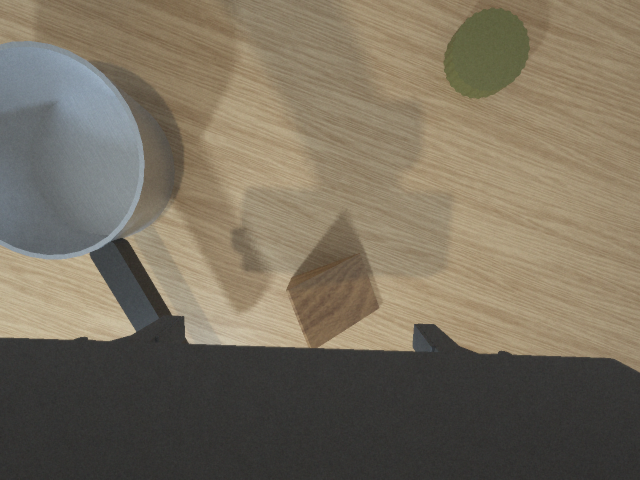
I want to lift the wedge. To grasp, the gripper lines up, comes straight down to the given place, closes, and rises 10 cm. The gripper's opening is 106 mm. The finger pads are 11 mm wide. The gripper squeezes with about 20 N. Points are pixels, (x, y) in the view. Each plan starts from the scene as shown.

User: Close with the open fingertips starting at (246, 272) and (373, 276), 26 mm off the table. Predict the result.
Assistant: It slips out of the fingers as they lift.

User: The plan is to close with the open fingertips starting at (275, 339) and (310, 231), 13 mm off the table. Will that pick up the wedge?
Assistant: No
